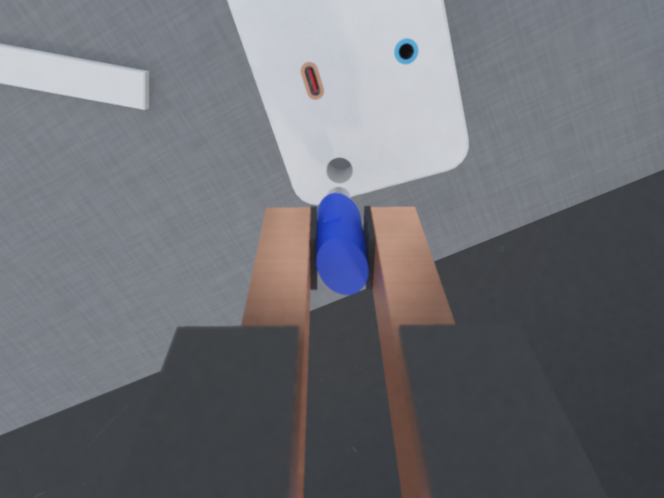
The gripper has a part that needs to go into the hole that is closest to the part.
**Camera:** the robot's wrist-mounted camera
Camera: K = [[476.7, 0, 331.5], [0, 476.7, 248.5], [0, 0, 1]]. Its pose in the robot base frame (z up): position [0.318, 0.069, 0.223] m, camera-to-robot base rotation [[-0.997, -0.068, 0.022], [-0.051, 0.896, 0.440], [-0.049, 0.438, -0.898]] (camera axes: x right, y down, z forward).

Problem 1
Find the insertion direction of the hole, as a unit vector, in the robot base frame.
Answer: [0.00, 0.00, -1.00]
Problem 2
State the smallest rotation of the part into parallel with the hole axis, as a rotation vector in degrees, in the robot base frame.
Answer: [7, 4, 0]
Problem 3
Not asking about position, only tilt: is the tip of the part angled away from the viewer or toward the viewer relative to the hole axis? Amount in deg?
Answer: Toward, 7°
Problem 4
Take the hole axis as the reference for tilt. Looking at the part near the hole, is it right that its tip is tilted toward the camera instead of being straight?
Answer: Yes
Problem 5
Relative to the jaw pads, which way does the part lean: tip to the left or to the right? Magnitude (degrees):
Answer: 0°
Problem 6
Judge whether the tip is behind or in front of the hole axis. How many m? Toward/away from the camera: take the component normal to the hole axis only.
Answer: Behind, 0.0050 m
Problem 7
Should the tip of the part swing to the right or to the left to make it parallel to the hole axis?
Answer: Right
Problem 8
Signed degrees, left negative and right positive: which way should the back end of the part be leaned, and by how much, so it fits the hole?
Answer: -4°
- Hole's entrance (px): [339, 170]
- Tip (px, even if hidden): [338, 194]
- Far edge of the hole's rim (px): [338, 183]
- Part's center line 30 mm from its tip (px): [341, 246]
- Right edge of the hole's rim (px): [352, 172]
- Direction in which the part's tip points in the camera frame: [-0.02, -0.54, 0.84]
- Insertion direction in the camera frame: [0.05, -0.44, 0.90]
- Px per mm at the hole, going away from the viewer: 3.0
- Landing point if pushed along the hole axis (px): [339, 185]
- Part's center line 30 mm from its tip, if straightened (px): [333, 234]
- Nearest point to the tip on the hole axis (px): [338, 179]
